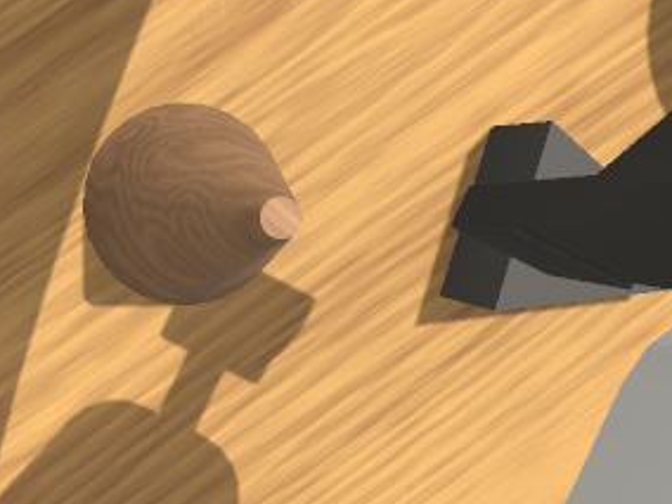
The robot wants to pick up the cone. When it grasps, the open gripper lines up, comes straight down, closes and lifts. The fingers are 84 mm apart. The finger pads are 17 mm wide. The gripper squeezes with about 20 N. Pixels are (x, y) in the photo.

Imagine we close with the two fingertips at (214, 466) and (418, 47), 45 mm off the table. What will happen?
A finger catches its edge, and pushes it aside.
